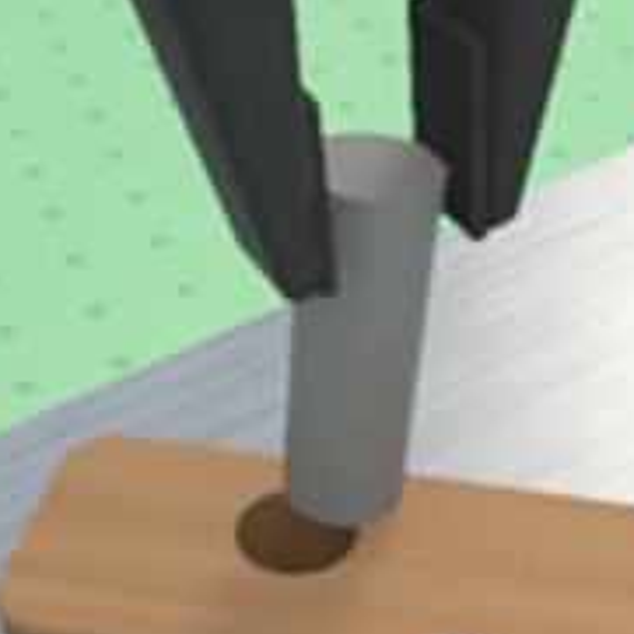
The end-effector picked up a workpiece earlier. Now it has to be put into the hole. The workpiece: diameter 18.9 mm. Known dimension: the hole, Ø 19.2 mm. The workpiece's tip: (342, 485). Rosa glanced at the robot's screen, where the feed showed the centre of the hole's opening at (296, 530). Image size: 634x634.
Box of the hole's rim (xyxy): [234, 488, 359, 575]
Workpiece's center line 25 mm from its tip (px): (355, 346)
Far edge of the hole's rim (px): (295, 488)
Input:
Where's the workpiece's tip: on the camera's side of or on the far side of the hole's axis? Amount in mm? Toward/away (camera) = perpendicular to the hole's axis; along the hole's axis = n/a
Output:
6.9 mm to the far side
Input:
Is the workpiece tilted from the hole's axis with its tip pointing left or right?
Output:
Left
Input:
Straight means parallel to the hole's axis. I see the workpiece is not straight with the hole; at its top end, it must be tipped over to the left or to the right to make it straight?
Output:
It must be tipped to the left.
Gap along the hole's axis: 2.6 mm
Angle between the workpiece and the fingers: 10 deg
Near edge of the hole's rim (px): (297, 575)
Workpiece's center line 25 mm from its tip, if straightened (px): (339, 352)
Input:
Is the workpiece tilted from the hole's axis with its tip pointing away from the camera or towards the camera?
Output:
Towards
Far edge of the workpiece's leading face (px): (339, 448)
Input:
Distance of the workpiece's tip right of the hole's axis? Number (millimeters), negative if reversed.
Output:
7.3
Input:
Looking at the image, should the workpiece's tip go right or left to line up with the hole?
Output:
Left
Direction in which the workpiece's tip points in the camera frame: [-0.08, 0.69, 0.72]
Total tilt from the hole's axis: 7 deg
